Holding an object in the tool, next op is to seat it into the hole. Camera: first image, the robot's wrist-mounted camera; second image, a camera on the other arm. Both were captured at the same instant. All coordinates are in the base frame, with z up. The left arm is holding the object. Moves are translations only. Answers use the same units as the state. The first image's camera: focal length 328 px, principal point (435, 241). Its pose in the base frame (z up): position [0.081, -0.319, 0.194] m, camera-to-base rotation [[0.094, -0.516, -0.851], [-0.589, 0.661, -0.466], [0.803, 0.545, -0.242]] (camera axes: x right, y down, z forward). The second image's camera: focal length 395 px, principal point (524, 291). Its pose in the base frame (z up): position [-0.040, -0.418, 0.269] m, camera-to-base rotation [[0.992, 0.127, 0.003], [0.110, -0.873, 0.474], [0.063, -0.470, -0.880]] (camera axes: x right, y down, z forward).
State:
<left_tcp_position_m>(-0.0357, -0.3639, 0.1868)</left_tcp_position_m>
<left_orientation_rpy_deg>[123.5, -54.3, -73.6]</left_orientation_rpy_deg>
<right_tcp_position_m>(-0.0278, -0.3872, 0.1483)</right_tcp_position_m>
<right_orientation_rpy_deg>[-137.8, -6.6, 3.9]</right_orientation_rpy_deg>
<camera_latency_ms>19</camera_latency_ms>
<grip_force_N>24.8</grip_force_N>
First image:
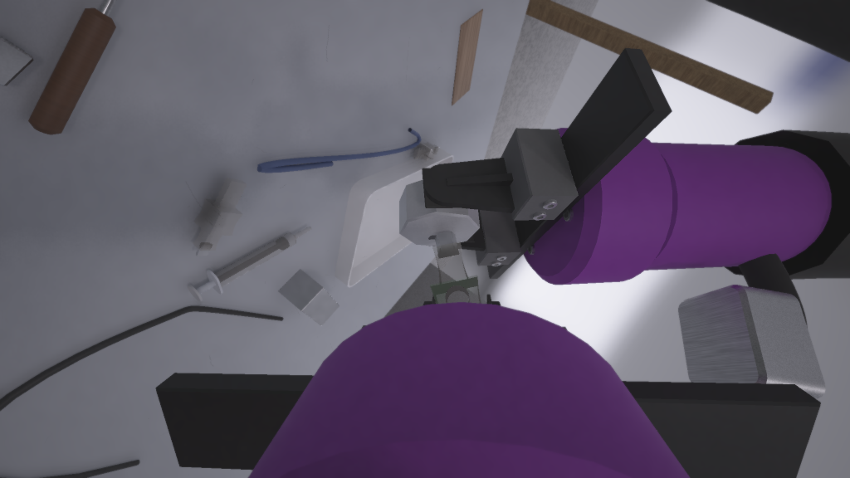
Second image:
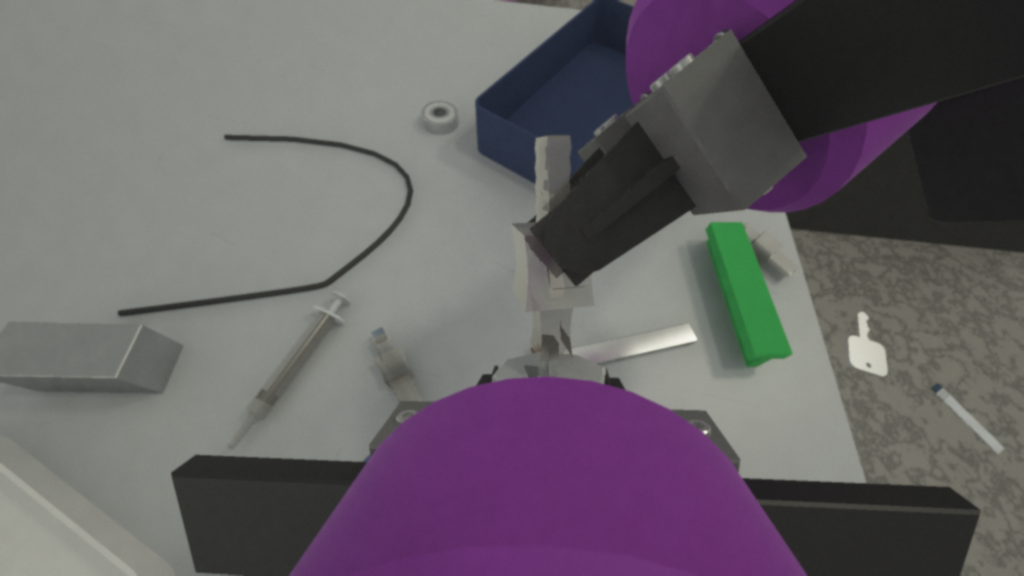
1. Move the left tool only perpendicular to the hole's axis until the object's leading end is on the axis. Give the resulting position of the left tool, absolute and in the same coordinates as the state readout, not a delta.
(-0.0404, -0.3633, 0.1851)

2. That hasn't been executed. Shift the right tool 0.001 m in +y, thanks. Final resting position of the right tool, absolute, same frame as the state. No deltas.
(-0.0278, -0.3862, 0.1483)
